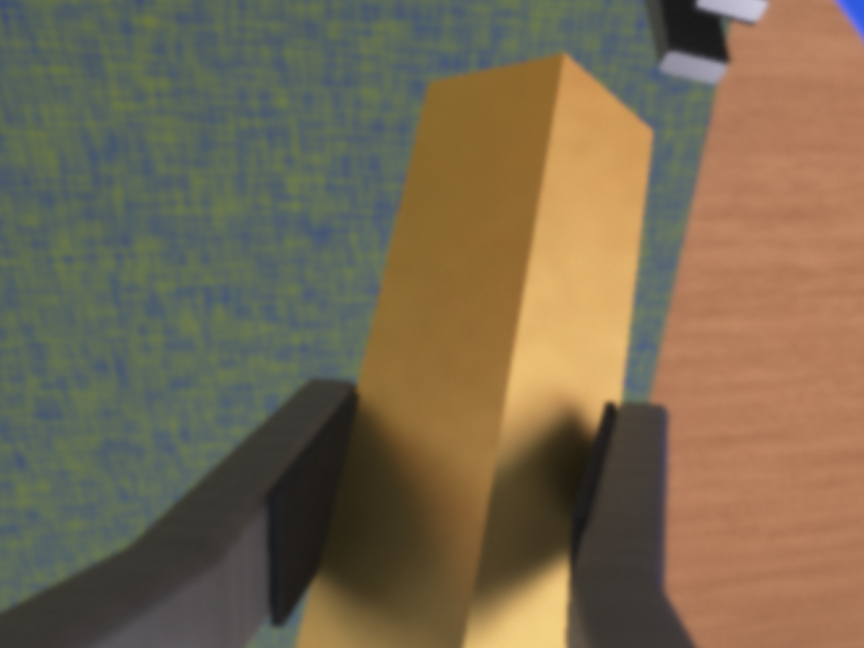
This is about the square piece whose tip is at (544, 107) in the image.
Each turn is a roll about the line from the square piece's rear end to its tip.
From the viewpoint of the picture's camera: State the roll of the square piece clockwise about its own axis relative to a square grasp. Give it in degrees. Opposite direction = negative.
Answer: -29
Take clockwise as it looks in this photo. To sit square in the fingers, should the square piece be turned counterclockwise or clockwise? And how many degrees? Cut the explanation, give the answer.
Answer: 29° clockwise
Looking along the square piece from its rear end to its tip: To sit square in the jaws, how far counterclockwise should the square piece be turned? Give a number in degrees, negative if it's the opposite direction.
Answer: -29
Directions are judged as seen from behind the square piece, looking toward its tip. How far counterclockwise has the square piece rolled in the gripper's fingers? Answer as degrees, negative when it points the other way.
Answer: +29
